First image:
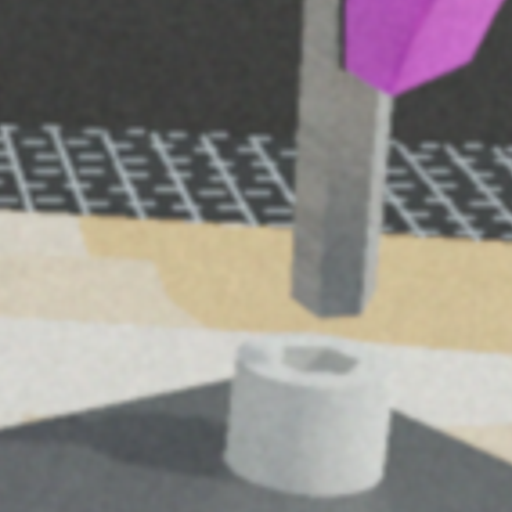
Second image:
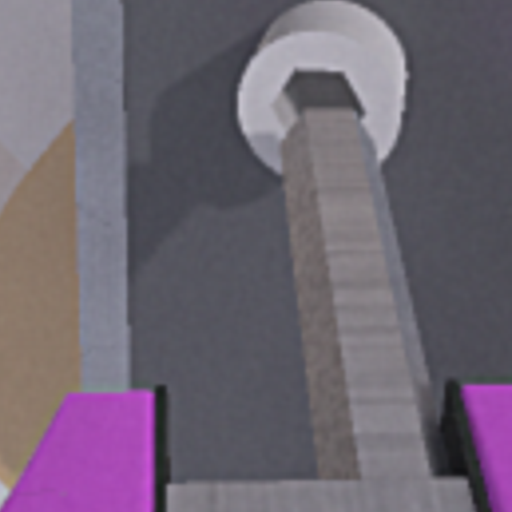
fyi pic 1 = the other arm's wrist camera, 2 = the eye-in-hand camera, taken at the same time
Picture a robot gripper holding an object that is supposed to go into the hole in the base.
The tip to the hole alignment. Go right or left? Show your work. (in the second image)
Tip at [326, 139], hole at [318, 109]
Gap along the axis ≈ 7.3 mm
Pushed straight in, it lands at [333, 111]
Its miss has a component of 15.4 px right
Scale that way ≈ 9.93 px/mm
Offset = 15.4 / 9.93 = 1.6 mm
Final answer: left

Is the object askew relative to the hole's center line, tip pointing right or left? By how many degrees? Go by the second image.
left, 16°

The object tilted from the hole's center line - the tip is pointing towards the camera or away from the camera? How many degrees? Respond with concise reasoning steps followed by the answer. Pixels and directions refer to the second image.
Tip at [326, 139]
30 mm back along its center line: [370, 394]
If it were straight, that would be at [281, 298]
The difference has a component of 76.5 px away from the camera
At about 12.22 px/mm, that's 76.5 / 12.22 = 6.3 mm
Its back end leans asin(6.3 / 30) = 12° that way, so its tip points towards the camera
Final answer: towards, 12°
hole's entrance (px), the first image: [315, 359]
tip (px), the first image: [332, 298]
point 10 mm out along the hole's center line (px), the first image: [325, 269]
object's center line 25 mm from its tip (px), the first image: [345, 96]
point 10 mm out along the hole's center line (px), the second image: [306, 147]
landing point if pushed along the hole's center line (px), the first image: [324, 364]
